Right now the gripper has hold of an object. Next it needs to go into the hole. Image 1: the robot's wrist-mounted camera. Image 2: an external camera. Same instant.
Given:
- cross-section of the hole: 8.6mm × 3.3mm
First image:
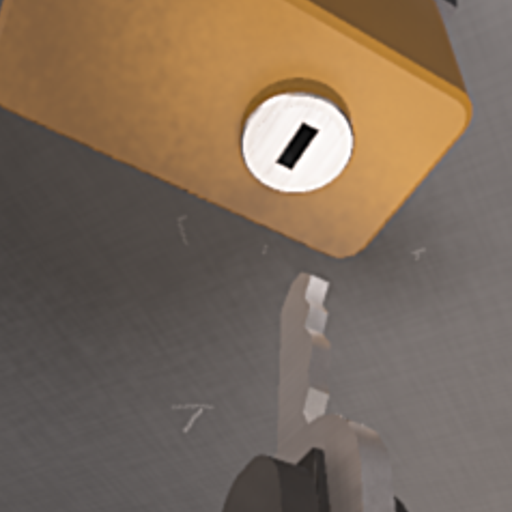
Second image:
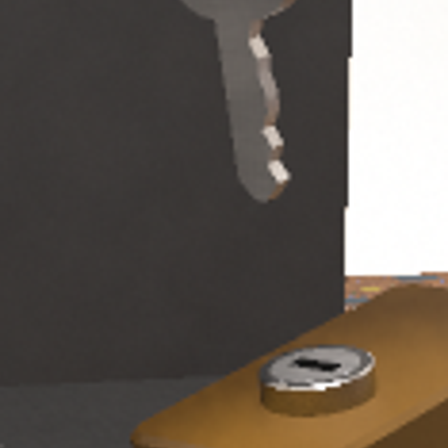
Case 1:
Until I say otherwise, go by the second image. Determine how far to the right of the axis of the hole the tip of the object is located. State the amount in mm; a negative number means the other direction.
-4
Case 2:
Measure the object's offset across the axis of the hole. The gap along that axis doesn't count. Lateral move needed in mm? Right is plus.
4 mm
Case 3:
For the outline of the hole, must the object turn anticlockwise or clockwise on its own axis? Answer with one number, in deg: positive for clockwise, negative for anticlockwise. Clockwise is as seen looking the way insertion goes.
0
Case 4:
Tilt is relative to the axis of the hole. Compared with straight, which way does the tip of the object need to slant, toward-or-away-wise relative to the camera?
Away from the camera
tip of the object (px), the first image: [305, 281]
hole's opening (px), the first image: [297, 146]
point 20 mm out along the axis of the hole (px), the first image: [302, 224]
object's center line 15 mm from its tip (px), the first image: [304, 361]
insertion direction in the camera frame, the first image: [0.00, -0.75, 0.66]
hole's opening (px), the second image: [315, 365]
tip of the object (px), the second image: [267, 197]
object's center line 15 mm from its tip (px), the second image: [253, 102]
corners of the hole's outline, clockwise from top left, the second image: [287, 365], [300, 357], [343, 365], [330, 372]
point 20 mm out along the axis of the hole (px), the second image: [300, 243]
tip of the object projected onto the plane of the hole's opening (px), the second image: [289, 367]
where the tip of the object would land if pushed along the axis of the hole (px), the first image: [298, 168]
